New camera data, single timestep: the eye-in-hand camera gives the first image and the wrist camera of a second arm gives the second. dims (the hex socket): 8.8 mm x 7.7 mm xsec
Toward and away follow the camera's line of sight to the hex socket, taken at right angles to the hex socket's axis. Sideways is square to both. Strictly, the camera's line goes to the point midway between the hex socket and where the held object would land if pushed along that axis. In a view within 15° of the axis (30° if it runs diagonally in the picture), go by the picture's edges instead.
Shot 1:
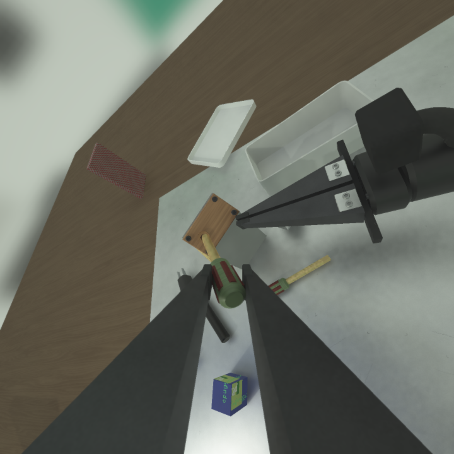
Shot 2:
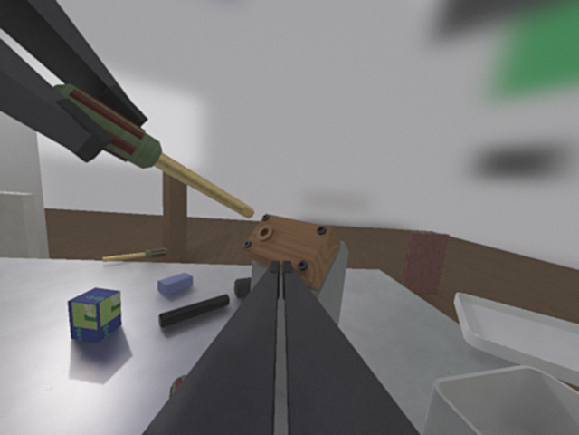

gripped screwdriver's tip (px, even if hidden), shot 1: (205, 237)
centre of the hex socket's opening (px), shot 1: (203, 237)
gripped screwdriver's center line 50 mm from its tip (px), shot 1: (214, 256)
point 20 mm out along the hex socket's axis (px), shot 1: (203, 239)
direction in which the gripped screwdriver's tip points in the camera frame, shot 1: [-0.26, -0.28, 0.92]
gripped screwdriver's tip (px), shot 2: (251, 213)
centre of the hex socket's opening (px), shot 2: (264, 232)
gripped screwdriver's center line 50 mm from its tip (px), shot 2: (187, 176)
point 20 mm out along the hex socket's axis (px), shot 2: (250, 217)
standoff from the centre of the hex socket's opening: 24 mm
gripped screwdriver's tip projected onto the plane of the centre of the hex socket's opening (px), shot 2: (267, 232)
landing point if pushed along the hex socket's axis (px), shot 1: (205, 234)
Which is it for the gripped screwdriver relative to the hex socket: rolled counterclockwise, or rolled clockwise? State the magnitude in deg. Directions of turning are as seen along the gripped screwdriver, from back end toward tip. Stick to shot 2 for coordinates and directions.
Unclear from this view: probably between 17.0° counterclockwise and 50.0° counterclockwise. I'd look again from closer, or from another side.
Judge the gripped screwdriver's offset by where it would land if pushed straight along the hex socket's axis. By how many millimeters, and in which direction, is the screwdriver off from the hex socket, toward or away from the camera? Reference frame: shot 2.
3 mm toward the camera
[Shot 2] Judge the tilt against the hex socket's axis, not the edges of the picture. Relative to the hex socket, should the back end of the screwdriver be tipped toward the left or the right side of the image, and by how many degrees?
Toward the right side, 15.0 degrees
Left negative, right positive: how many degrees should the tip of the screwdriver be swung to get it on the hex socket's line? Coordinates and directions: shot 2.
-15.0°
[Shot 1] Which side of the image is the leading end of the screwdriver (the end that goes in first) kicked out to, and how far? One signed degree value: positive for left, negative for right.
7.9°
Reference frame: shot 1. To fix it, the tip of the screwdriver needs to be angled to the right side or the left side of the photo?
It needs to be angled to the right side.
